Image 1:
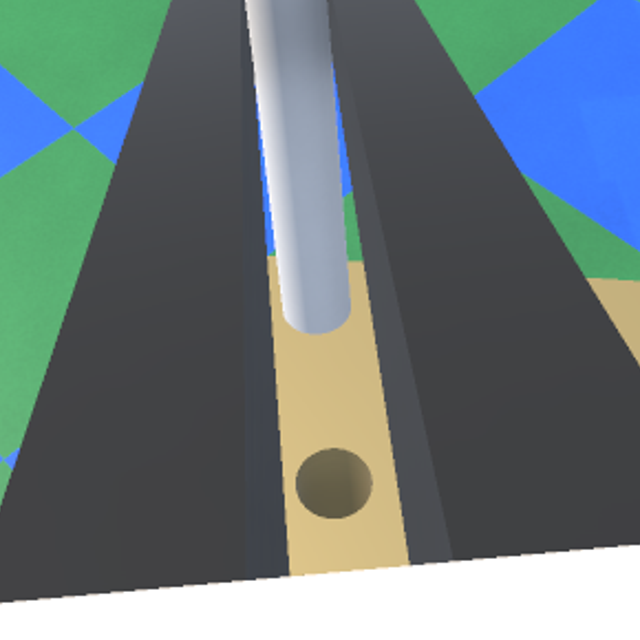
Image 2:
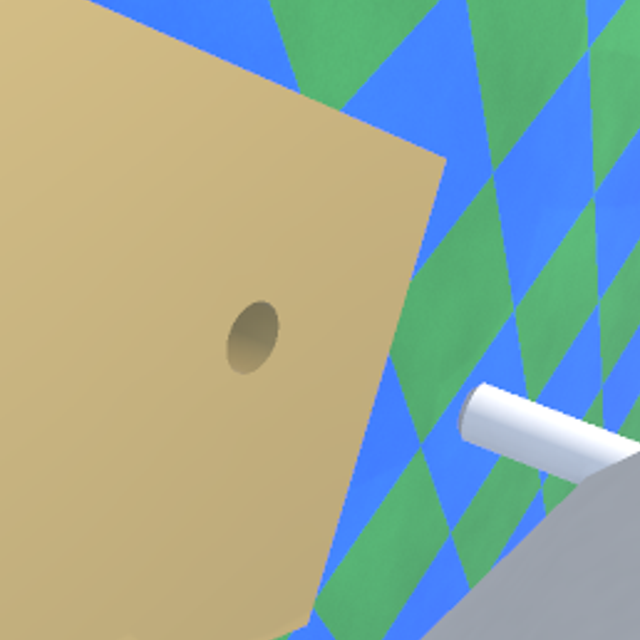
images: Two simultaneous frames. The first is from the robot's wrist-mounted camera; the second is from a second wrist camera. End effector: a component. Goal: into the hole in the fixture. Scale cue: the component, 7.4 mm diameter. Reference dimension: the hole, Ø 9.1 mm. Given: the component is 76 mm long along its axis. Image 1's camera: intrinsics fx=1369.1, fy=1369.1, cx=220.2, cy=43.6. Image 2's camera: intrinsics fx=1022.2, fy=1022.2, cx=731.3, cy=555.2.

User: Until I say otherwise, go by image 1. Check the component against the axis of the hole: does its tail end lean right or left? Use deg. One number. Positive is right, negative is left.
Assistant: 0.6
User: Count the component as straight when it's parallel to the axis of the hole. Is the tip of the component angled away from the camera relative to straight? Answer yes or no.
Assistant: no
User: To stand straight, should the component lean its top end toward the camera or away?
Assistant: toward
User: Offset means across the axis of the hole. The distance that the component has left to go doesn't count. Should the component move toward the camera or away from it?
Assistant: toward
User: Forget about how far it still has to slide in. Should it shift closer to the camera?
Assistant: Yes
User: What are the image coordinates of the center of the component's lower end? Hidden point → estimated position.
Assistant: (317, 313)
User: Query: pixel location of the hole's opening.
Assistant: (333, 482)
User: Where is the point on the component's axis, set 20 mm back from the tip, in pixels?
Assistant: (304, 179)
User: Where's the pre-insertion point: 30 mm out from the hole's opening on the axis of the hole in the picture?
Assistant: (316, 336)
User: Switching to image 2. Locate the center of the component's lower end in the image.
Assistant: (468, 409)
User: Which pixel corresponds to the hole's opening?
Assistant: (253, 338)
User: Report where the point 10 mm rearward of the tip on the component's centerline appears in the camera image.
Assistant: (544, 439)
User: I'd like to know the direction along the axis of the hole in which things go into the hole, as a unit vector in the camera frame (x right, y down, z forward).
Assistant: [-0.91, -0.39, 0.10]
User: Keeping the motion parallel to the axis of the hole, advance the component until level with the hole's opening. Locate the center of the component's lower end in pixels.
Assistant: (285, 332)
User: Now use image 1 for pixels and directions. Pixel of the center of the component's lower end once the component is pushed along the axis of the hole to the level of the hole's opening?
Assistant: (331, 437)
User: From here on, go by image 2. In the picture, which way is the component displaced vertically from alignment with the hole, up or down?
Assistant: Up
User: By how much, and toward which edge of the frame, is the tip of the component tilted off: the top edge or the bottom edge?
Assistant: 1.9° toward the bottom edge
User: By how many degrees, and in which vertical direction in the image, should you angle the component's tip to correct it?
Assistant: 1.9° up
